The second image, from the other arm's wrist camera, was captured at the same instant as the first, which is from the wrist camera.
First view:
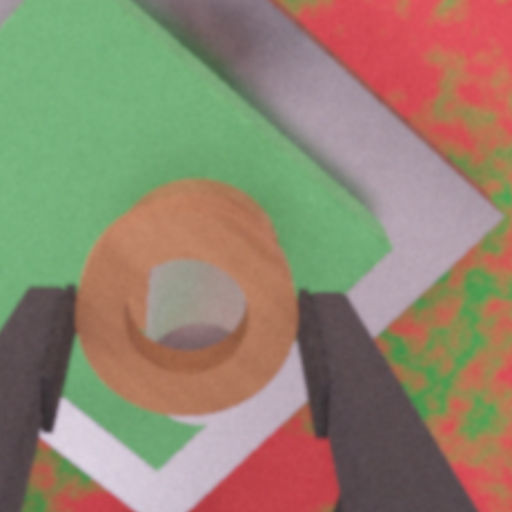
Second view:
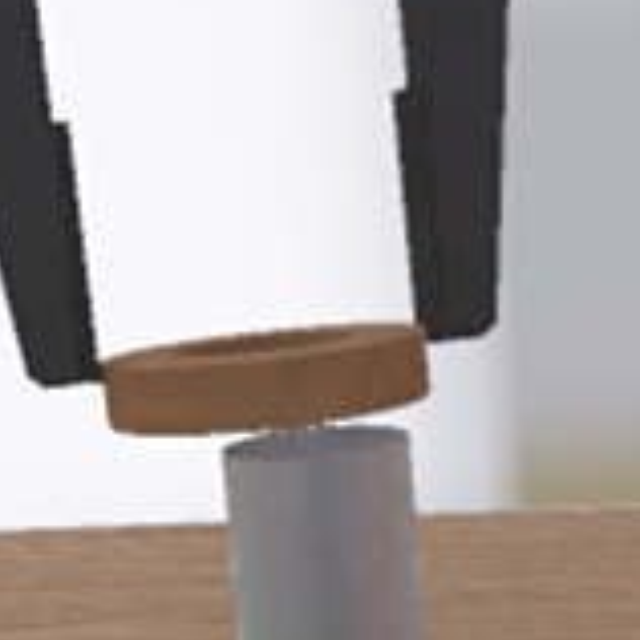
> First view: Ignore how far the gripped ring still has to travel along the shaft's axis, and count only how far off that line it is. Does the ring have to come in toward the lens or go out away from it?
out

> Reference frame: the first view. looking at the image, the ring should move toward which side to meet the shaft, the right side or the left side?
the right side

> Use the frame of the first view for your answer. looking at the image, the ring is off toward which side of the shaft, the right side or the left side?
the left side

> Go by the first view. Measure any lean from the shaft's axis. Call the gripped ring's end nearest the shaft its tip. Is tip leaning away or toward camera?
away
